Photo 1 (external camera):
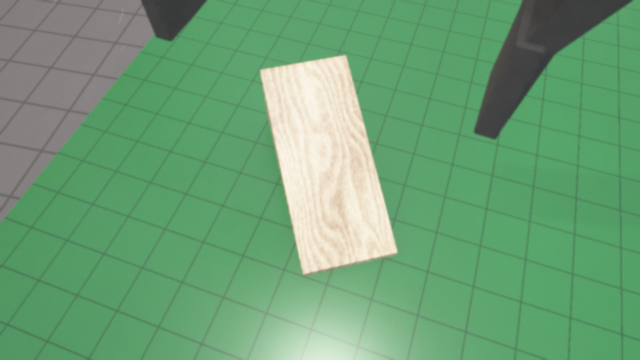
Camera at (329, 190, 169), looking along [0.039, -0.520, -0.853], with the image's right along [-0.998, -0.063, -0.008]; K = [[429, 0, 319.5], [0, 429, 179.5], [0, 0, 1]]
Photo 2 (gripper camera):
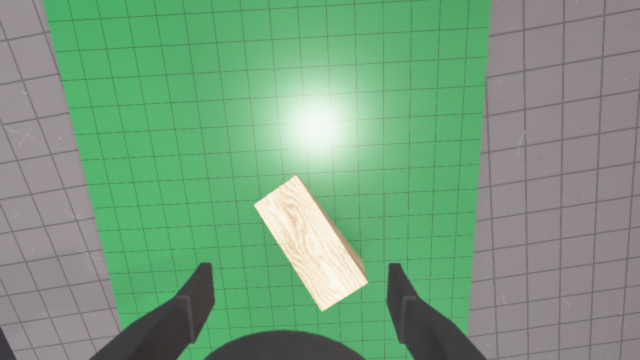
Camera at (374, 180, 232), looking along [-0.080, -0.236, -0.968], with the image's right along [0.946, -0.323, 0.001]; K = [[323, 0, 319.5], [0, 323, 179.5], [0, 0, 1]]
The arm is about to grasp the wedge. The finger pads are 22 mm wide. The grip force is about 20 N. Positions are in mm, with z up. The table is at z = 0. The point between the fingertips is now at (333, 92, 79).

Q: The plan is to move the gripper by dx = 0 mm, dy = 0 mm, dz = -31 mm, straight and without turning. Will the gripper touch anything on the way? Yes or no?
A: No

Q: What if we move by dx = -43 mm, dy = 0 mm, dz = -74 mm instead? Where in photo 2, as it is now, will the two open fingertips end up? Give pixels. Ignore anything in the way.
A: (192, 245) and (313, 245)

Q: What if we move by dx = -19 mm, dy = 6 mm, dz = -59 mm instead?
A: (212, 237) and (341, 237)
